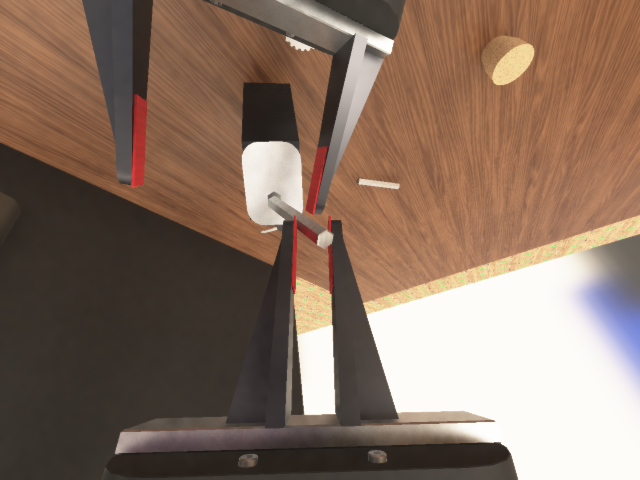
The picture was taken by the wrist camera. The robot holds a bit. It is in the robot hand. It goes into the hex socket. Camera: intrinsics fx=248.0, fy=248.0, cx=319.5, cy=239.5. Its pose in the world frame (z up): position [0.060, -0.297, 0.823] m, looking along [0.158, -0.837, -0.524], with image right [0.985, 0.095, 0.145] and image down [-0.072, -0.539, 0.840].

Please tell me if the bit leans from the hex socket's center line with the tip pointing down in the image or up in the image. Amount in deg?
Up, 6 degrees

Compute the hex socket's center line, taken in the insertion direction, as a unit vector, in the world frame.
[0.00, -0.64, -0.77]

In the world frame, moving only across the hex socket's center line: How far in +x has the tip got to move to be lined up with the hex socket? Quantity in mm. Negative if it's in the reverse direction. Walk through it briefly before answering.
Move right ≈ 0.4 mm, along [1.00, -0.02, 0.01]
Move down in the image ≈ -1.5 mm, along [-0.02, -0.77, 0.64]
x: 0.4 × 1.0 + -1.5 × -0.02 = 0.4 mm
=> +0.4

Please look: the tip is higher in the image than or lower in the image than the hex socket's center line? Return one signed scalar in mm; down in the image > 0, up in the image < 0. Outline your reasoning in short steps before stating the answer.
Tip at (273, 202), hex socket at (274, 198)
Gap along the axis ≈ 5.6 mm
Pushed straight in, it lands at (273, 201)
Its miss has a component of 2.3 px down in the image
Scale that way ≈ 1.52 px/mm
Offset = 2.3 / 1.52 = 1.5 mm
=> +1.5

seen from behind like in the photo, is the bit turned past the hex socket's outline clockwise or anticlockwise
clockwise

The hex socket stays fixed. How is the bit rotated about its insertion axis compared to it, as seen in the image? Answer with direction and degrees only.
clockwise 8 degrees

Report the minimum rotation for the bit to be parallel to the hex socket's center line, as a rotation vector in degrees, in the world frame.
[-7, -15, 12]

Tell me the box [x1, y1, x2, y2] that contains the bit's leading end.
[268, 196, 278, 208]

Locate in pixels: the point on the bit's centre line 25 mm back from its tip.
(288, 213)

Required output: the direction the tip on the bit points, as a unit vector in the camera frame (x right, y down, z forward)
[-0.49, -0.36, 0.79]

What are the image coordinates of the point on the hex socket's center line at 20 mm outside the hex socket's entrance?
(274, 203)
